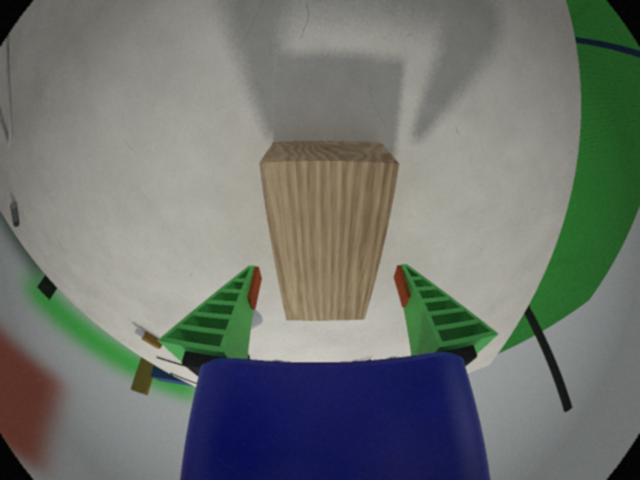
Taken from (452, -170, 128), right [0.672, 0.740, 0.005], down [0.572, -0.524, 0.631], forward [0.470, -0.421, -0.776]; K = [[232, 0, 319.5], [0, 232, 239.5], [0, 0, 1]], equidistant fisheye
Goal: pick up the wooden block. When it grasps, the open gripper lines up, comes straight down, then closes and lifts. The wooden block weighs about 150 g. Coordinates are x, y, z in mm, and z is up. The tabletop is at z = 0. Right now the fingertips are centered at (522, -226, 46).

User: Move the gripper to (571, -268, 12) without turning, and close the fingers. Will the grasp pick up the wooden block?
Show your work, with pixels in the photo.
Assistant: Open fingertips: (283, 296) and (370, 295)
Their height above the table: 12 mm
Way in: clear.
The fingers overlap it by 22 mm from their tips.
Width at the pads: 60 mm
Once gripped, the pads press on it head-on.
Weight: about 150 g
Center of mass: (326, 245), 60 mm horizontally from the middle of where it's gripped
The pads can hold that.
Answer: Yes.
